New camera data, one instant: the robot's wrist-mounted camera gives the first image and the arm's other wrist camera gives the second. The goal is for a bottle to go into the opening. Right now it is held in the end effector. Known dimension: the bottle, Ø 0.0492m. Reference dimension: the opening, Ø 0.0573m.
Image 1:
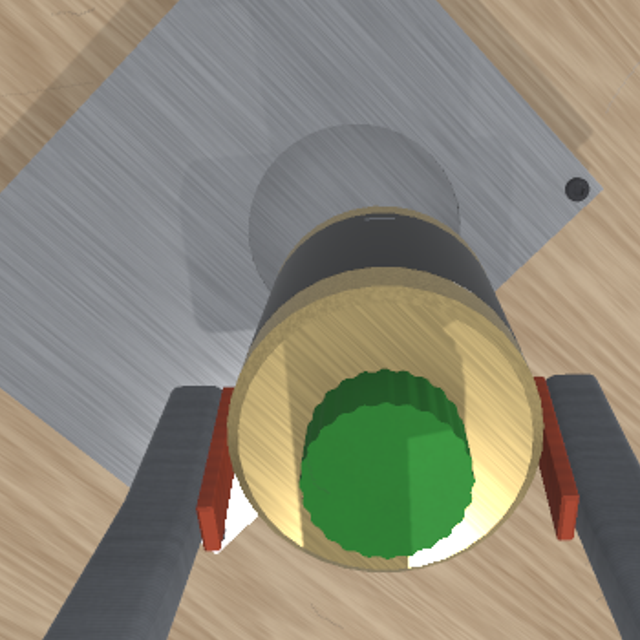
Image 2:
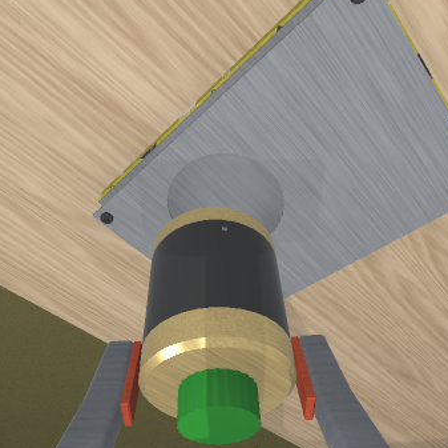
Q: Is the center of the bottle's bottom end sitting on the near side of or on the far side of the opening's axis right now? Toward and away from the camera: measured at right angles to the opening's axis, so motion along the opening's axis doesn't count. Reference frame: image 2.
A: near side
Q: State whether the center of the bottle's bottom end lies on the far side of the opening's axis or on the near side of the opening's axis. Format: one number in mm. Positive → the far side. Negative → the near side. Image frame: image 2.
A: -8
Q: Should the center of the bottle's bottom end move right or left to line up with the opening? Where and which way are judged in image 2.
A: right
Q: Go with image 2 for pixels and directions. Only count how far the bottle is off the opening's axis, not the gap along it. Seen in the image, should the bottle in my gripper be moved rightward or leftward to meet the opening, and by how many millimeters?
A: Rightward, 3 mm
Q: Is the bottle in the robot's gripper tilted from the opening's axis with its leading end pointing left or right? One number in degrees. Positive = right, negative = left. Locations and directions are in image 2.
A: -5
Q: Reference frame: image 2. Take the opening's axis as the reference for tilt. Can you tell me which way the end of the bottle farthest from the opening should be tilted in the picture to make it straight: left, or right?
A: Left
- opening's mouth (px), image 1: (355, 231)
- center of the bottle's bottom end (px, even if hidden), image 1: (381, 312)
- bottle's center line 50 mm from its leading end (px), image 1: (384, 407)
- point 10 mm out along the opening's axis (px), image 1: (358, 240)
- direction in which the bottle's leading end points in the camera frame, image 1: [-0.01, -0.30, 0.95]
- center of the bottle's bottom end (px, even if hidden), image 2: (213, 253)
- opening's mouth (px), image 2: (225, 206)
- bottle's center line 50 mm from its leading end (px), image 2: (216, 355)
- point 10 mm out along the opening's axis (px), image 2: (224, 219)
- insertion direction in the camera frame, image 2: [0.07, -0.73, 0.68]
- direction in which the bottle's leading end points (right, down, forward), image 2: [-0.02, -0.73, 0.68]
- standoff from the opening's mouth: 44 mm
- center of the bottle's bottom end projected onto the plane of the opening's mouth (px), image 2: (220, 191)
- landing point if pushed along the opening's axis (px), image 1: (364, 261)
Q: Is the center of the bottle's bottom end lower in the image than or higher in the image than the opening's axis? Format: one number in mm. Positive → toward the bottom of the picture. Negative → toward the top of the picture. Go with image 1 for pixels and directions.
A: 8
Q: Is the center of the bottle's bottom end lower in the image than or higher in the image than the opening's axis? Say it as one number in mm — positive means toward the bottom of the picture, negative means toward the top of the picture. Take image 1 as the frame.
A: 8
